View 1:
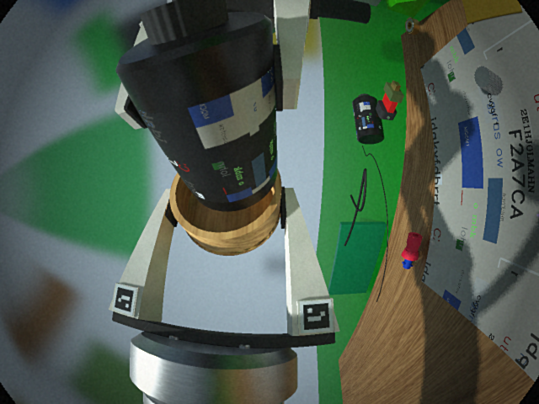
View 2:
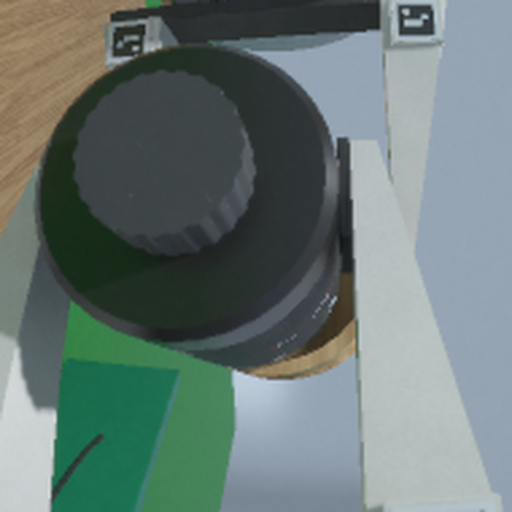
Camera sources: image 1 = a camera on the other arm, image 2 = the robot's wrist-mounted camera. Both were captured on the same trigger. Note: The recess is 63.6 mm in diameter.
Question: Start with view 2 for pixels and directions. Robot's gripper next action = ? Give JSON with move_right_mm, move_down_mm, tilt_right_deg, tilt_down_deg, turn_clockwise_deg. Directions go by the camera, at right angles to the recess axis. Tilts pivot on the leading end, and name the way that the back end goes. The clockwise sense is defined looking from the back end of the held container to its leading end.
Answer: {"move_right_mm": 5.6, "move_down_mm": -6.8, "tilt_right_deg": -3, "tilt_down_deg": 2, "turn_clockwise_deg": 0}
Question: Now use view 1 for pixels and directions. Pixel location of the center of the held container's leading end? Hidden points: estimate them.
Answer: (232,172)
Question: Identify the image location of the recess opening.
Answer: (223,184)
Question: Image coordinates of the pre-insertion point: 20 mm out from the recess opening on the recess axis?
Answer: (216,162)
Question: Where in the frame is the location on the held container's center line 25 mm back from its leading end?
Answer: (223,144)
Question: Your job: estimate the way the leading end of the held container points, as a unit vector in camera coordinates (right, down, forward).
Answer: [0.06, 0.46, 0.89]
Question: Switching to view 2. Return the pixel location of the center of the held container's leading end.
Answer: (247,276)
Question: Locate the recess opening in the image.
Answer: (268,256)
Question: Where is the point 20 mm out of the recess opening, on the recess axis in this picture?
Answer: (255,242)
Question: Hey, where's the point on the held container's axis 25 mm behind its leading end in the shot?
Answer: (233,258)
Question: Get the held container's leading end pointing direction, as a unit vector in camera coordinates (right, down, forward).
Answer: [0.00, 0.32, 0.95]
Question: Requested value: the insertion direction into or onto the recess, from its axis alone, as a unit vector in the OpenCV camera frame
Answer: [0.05, 0.28, 0.96]
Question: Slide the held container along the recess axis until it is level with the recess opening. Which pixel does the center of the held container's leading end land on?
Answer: (249,278)
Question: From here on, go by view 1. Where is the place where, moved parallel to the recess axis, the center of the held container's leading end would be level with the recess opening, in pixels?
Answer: (233,175)
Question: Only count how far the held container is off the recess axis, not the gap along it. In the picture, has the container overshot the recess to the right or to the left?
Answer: It has overshot to the right.
